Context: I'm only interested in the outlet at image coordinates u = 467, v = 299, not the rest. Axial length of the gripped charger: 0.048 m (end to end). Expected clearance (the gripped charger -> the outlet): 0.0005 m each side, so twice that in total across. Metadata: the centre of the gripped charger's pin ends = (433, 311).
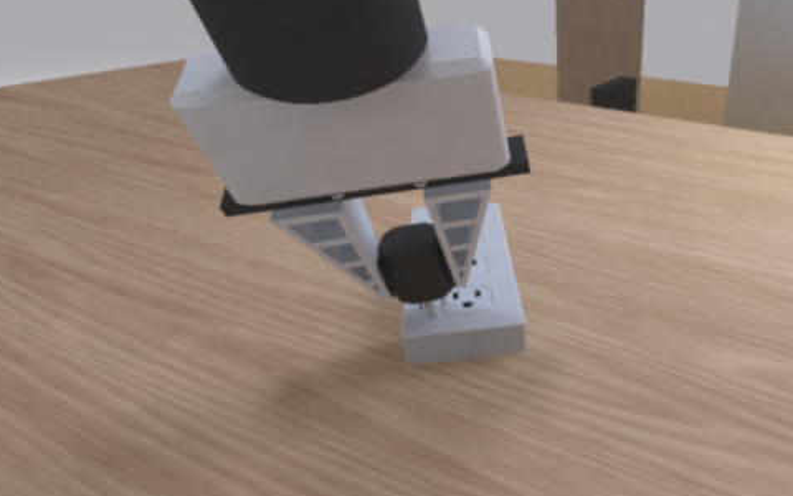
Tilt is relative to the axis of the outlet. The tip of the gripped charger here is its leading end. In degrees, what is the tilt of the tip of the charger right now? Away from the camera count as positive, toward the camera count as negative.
+6°
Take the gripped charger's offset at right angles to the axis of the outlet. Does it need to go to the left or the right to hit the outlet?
right
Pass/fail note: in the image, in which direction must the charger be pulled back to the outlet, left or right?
Right
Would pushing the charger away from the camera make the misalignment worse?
No
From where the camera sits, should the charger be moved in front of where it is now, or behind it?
behind
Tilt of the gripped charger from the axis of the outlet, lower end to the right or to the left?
Right
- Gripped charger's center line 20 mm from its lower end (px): (424, 281)
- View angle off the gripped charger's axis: 54 deg
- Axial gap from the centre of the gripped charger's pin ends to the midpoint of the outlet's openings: 3 mm
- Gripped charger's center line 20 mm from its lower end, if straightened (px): (428, 279)
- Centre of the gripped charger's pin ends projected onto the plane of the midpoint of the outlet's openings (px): (434, 315)
